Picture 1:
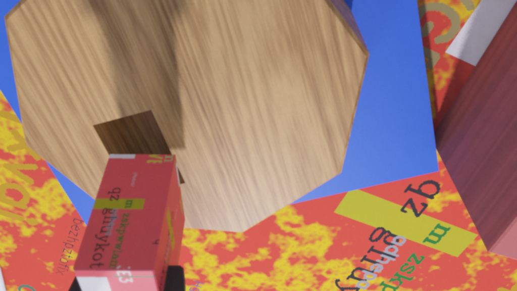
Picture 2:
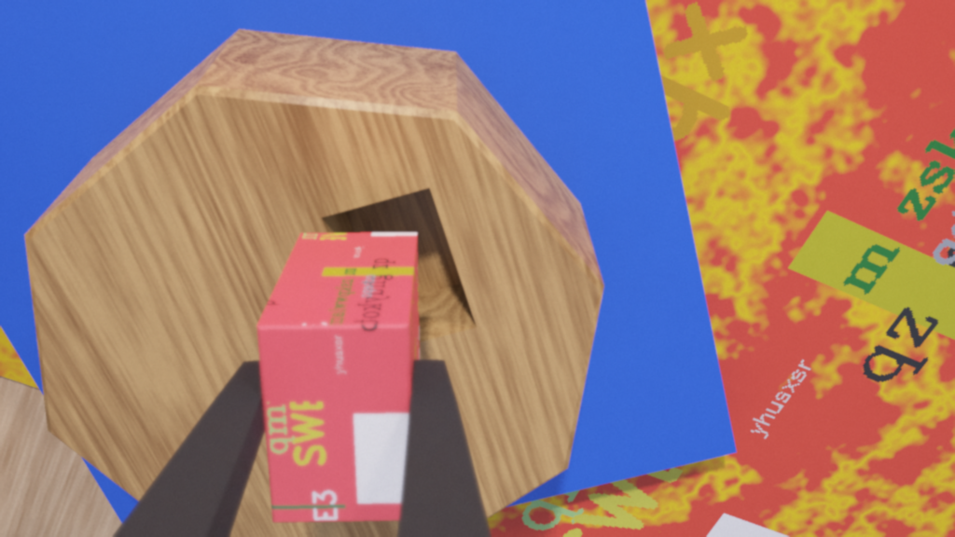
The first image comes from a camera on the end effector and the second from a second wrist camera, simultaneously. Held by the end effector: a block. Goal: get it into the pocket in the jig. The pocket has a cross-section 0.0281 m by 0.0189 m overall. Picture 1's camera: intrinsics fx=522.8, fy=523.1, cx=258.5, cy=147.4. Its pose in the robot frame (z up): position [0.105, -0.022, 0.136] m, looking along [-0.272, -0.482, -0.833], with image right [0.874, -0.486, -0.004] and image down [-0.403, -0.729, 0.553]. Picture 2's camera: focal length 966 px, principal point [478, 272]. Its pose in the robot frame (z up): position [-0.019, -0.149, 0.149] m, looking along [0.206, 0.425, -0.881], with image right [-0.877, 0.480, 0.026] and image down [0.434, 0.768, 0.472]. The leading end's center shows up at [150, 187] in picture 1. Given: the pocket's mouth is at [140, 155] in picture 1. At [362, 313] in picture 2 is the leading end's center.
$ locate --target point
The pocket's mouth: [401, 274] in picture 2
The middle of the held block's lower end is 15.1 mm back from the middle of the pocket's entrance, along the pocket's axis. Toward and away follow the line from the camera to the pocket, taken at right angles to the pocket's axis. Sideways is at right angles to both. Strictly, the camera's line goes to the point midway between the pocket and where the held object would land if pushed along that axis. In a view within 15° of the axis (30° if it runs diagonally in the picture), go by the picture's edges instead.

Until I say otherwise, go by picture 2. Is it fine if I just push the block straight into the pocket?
No. Tilt the block's back end 9° away from the viewer, pivoting on its leading end. Turn it 16° anticlockwise, as seen from its back end. Shift the block 0.56 cm to the right. Then push it straight in.
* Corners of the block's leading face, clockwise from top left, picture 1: [110, 153], [175, 153], [185, 218], [127, 218]
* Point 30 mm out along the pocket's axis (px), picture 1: [118, 219]
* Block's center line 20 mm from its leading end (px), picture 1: [137, 244]
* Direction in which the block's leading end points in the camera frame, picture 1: [0.01, -0.67, 0.74]
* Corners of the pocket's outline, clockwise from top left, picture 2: [321, 217], [429, 187], [476, 327], [375, 353]
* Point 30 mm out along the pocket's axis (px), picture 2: [392, 372]
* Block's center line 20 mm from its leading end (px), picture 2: [351, 367]
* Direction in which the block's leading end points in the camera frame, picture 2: [-0.03, -0.33, 0.94]
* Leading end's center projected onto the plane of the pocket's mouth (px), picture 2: [369, 269]
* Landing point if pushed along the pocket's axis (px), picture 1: [158, 158]
